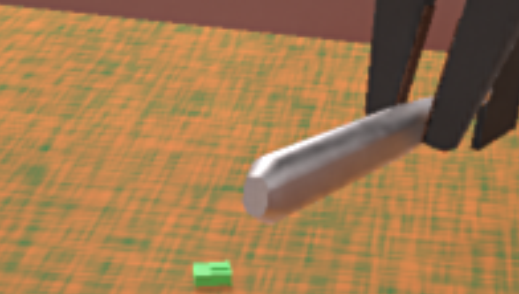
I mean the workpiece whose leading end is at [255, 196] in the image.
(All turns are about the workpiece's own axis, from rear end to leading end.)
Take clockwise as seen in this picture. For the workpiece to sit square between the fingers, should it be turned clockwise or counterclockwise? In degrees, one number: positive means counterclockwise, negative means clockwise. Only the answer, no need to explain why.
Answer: -7.8

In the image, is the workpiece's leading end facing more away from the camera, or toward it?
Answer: toward
